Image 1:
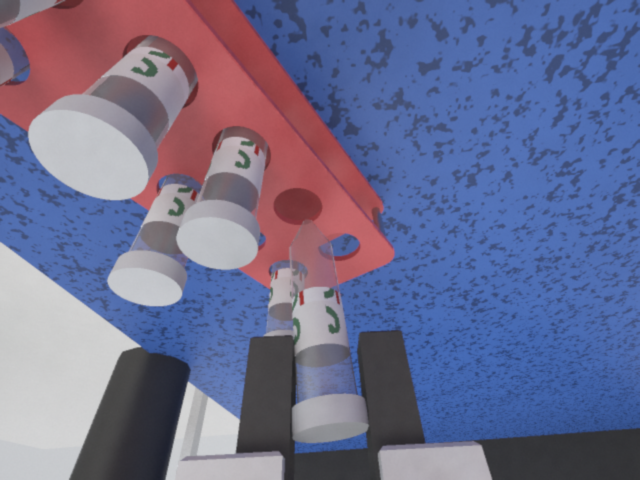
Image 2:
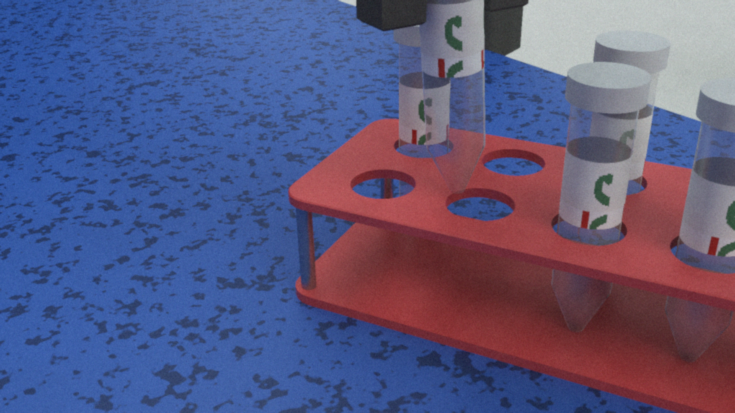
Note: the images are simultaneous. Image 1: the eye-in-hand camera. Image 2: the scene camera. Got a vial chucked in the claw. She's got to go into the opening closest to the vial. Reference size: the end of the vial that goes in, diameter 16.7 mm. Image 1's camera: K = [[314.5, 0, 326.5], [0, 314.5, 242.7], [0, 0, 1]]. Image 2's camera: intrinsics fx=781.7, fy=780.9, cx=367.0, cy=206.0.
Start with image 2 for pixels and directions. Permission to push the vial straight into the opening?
No. Tilt the vial's back end 4° right and 3° away from the camera, pivoting on its tip. Move the vial 6.8 mm right and 3.1 mm toward the camera. Then slide it straight in.
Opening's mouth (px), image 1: [298, 207]
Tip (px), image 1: [307, 222]
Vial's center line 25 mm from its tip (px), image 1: [313, 269]
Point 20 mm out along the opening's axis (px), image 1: [296, 243]
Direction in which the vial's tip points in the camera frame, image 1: [-0.12, -0.73, 0.67]
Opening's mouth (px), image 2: [480, 203]
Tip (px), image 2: [457, 190]
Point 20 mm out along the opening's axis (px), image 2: [483, 140]
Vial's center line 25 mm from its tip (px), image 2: [454, 112]
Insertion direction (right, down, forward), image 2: [0.02, 0.88, 0.48]
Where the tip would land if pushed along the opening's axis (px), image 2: [456, 197]
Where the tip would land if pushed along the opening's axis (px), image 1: [307, 218]
